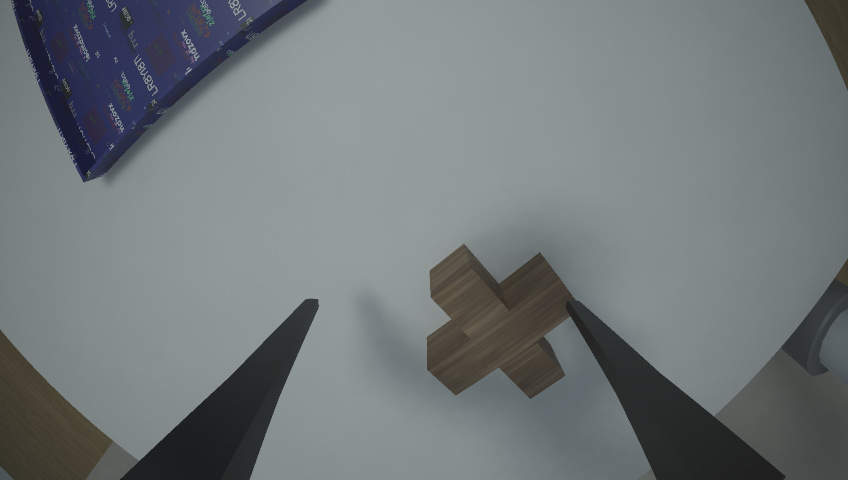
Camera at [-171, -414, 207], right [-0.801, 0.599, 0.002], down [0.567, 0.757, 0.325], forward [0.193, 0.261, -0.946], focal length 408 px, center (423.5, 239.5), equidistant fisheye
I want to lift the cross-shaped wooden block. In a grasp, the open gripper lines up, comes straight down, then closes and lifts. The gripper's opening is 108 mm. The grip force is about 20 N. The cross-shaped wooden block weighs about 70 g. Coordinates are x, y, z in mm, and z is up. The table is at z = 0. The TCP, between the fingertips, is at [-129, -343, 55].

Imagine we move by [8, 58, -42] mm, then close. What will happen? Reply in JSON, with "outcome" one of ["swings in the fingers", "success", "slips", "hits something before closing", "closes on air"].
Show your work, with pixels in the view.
Open fingertips: [394, 348] and [576, 345]
Their height above the table: 13 mm
Way in: clear.
The fingers overlap it by 19 mm from their tips.
Width at the pads: 72 mm
Once gripped, the pads press on it about 15° from head-on.
Weight: about 70 g
Center of mass: [499, 324], 18 mm horizontally from the middle of where it's gripped
The pads can hold that.
Answer: {"outcome": "success"}
